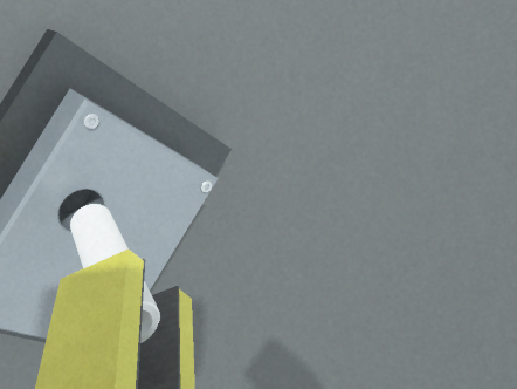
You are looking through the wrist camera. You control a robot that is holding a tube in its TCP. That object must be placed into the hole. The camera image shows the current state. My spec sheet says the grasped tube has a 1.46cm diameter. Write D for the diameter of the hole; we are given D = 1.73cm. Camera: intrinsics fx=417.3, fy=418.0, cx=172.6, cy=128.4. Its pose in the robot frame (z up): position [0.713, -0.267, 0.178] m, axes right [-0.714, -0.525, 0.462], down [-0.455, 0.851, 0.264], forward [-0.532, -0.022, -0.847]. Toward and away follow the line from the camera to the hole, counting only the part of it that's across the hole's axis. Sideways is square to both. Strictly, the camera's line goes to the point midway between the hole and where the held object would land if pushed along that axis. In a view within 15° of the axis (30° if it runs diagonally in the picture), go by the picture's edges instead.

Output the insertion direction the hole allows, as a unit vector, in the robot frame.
[0.00, 0.00, -1.00]
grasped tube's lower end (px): (91, 222)
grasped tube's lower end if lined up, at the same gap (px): (90, 223)
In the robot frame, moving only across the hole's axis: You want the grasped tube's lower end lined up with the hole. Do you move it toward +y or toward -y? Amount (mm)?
+y, 0.5 mm
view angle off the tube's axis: 35°
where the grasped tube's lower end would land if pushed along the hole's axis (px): (83, 210)
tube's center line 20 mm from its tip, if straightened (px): (110, 251)
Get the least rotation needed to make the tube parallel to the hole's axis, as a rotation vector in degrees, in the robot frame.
[6, -1, 0]
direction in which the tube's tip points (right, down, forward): [-0.39, -0.34, 0.86]
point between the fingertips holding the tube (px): (128, 286)
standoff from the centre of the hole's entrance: 9.4 mm
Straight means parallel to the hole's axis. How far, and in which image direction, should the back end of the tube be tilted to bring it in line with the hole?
6° to the right
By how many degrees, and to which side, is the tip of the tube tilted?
6° to the right
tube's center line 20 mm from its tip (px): (105, 256)
